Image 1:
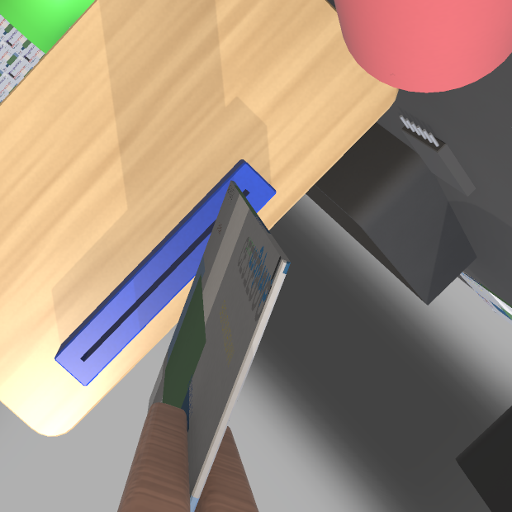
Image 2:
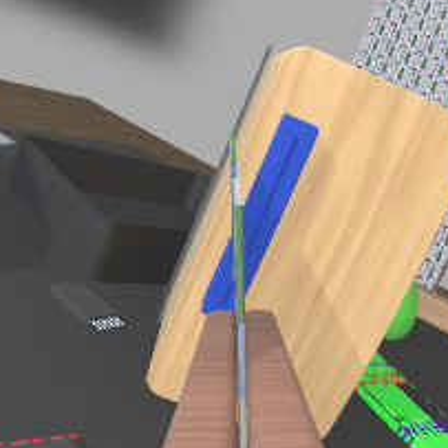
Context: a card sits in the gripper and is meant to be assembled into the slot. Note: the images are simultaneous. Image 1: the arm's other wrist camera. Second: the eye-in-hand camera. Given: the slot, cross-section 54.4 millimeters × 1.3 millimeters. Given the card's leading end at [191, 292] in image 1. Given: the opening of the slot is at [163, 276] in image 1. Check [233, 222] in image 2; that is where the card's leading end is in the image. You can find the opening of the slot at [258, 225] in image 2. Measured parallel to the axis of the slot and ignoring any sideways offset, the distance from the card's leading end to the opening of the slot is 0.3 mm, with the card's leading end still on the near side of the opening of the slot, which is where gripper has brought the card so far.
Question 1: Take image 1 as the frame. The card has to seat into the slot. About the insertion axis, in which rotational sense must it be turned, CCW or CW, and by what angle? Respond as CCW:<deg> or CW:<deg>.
CW:24
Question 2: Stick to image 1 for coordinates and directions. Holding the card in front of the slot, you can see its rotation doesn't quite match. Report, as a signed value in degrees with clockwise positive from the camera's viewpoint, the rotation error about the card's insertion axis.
-24 degrees
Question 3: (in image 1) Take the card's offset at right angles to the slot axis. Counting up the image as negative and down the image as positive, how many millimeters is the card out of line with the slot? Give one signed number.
+3.5 mm
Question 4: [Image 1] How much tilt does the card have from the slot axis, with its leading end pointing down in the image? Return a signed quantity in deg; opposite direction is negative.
+1
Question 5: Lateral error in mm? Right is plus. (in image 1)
6.2 mm
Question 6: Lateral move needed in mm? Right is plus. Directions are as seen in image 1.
-6.2 mm
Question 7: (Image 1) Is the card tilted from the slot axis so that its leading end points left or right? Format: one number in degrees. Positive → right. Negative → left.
+1
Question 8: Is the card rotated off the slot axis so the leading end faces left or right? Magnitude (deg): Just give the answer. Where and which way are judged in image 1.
Right, 1 degree
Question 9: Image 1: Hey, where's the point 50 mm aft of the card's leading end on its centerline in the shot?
[191, 373]
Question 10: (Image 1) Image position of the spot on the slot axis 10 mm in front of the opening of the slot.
[162, 288]
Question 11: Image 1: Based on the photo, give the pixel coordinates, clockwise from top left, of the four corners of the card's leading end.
[228, 185], [232, 187], [155, 394], [151, 393]
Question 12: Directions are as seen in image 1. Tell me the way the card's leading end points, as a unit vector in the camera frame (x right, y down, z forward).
[0.01, -0.11, 0.99]
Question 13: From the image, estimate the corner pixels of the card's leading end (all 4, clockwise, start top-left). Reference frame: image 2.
[229, 131], [232, 131], [237, 305], [233, 305]
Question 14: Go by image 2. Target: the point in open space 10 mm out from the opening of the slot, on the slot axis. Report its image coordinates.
[260, 235]
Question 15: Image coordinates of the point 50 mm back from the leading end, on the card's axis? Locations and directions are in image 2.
[237, 292]
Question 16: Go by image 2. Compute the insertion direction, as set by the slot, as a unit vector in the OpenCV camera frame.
[0.00, -0.13, 0.99]
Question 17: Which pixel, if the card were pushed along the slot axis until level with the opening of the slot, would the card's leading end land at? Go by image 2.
[233, 222]
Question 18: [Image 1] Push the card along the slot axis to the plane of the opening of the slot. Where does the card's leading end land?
[191, 291]
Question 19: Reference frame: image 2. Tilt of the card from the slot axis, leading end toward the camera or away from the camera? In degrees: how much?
0 degrees
